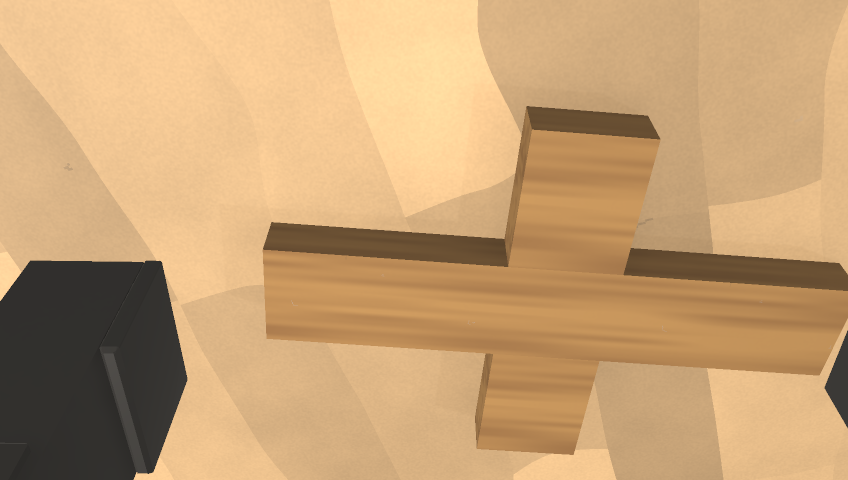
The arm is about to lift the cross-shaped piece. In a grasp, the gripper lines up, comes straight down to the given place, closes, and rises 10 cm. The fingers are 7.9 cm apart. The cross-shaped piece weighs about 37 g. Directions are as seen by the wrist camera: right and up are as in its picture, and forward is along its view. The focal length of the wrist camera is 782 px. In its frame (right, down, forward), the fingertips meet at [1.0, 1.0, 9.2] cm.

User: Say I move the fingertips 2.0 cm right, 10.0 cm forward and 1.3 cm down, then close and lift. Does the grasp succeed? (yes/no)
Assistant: no
